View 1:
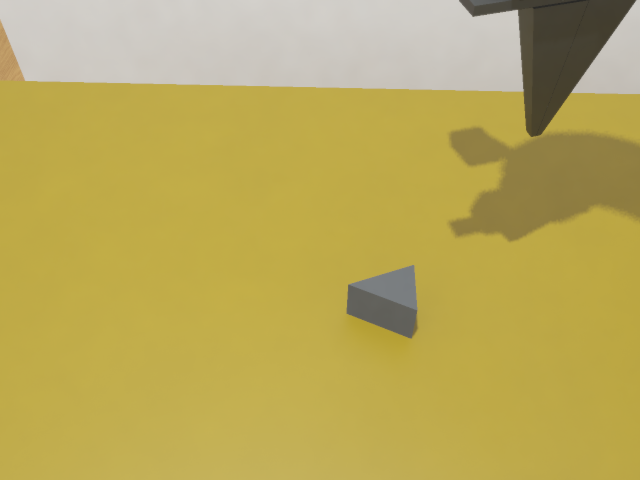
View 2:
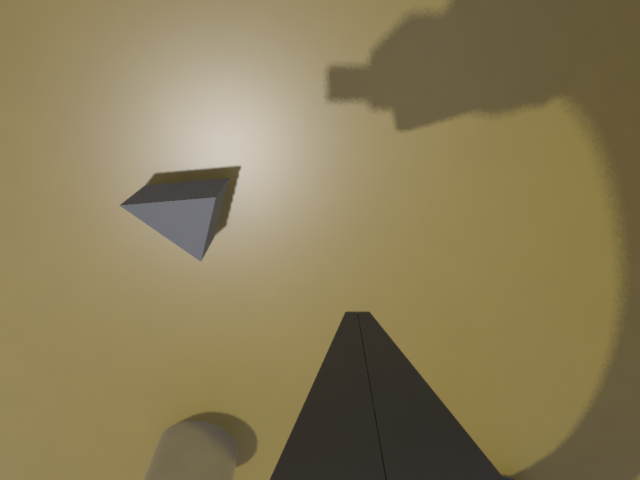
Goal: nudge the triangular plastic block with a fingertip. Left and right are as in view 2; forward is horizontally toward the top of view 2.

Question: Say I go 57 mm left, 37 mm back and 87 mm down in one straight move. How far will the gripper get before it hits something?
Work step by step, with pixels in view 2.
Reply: Path of the gripper's tip: [356, 318] to [223, 277]
Height above the table: 131 mm to 44 mm
Nothing is in the way.
Answer: All the way
